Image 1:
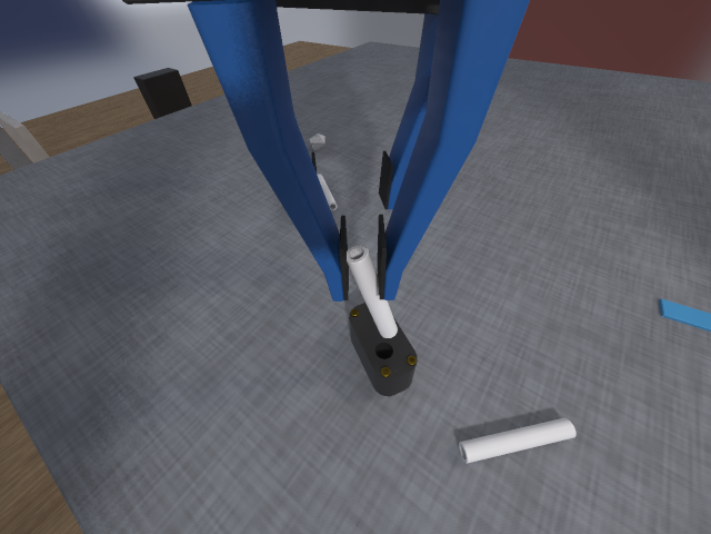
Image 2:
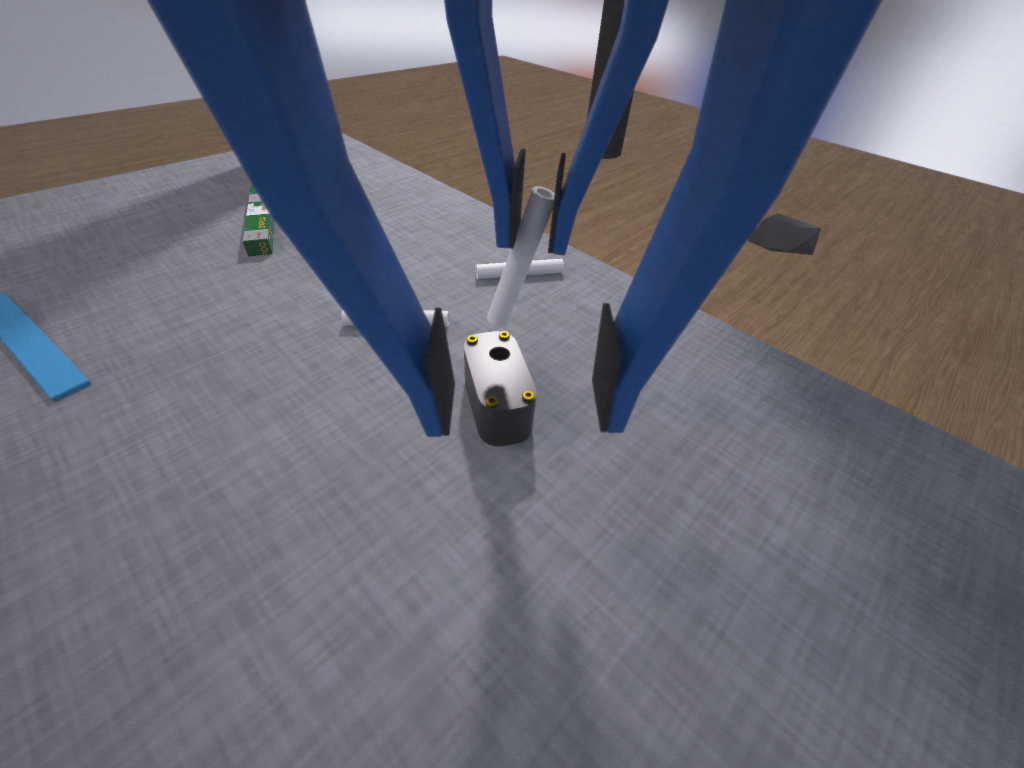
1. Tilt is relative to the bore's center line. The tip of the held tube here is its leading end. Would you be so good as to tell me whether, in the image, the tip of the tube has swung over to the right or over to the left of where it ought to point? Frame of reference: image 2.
It has swung 15° over to the left.
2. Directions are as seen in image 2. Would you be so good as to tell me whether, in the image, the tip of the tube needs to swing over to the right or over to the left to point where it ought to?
It needs to swing 15° over to the right.
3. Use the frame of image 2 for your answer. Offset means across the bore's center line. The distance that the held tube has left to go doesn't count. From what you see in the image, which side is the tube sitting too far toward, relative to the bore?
The left
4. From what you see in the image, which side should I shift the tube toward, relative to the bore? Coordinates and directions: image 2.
The right
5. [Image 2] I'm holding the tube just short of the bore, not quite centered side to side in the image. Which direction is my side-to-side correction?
Rightward.
